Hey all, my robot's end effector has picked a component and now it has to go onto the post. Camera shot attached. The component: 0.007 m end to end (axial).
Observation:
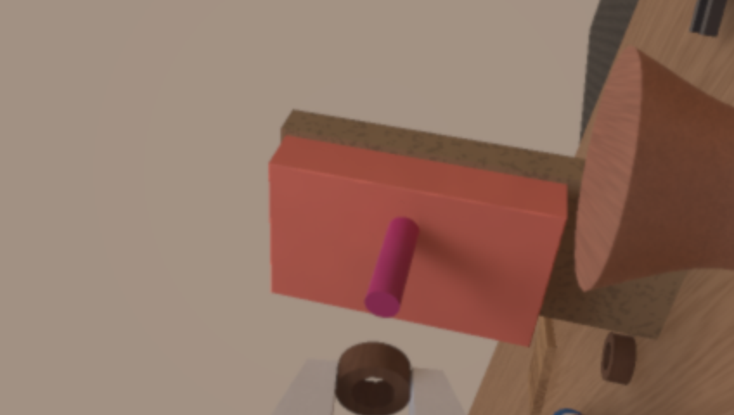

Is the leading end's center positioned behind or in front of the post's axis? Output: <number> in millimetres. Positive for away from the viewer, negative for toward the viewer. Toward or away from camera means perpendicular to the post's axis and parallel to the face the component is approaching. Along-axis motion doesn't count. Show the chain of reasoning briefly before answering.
Leading end at (374, 366), post at (382, 304)
Gap along the axis ≈ 13.7 mm
Pushed straight on, it lands at (386, 321)
Its miss has a component of 14.6 px away from the viewer
Scale that way ≈ 3.01 px/mm
Offset = 14.6 / 3.01 = 4.9 mm
So: 4.9

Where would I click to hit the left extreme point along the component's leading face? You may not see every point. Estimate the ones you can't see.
(338, 360)

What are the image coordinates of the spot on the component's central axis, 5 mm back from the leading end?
(373, 384)

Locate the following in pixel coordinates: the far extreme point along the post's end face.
(378, 317)

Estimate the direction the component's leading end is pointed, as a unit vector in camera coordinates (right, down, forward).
[0.05, -0.54, 0.84]

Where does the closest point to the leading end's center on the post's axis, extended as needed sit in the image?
(369, 349)

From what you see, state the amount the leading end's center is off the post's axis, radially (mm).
5.3 mm
